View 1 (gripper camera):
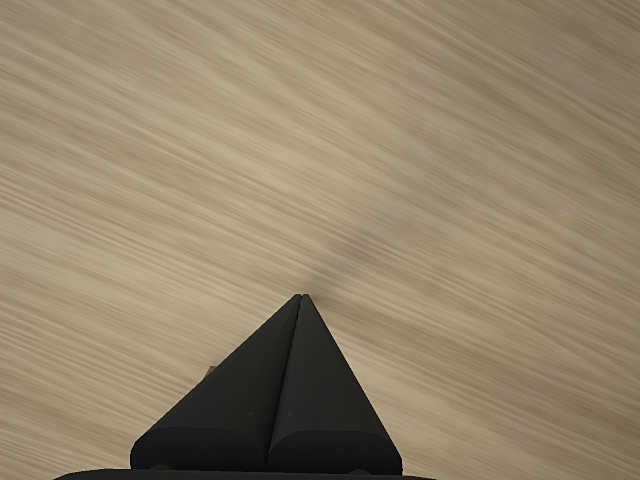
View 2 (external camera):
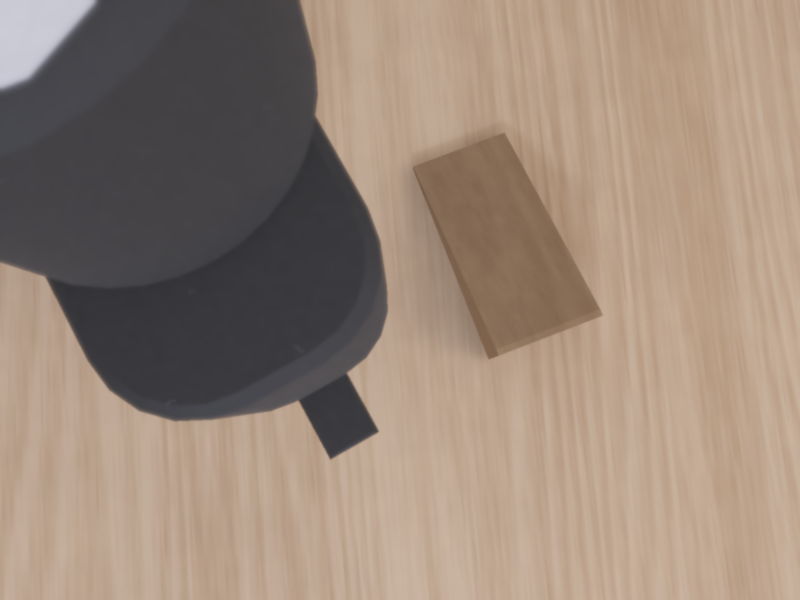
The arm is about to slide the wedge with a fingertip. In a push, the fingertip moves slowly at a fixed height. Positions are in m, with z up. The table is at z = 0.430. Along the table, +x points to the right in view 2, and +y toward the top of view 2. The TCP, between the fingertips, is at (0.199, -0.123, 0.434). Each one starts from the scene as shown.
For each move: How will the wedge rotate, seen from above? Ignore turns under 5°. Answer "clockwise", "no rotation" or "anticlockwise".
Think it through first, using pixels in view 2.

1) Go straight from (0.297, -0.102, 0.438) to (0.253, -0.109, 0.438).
Center of mass: (510, 265)
Path: (605, 217) to (466, 238)
Looking along the push, its line passes 0.011 m right of the center of mass.
Pushing on the right turns it counterclockwise.
Answer: anticlockwise

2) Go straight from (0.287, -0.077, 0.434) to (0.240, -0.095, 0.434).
Center of mass: (510, 265)
Path: (568, 144) to (426, 197)
Looking along the push, its line passes 0.031 m right of the center of mass.
Pushing on the right turns it counterclockwise.
Answer: anticlockwise

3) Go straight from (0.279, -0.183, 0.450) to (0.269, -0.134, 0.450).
Center of mass: (510, 265)
Path: (563, 477) to (526, 309)
The line of the push goes through the center of mass.
That leaves almost no lever to turn it.
Answer: no rotation

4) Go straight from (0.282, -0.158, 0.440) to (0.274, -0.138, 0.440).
Center of mass: (510, 265)
Path: (564, 393) to (536, 325)
The line of the push goes through the center of mass.
That leaves almost no lever to turn it.
Answer: no rotation
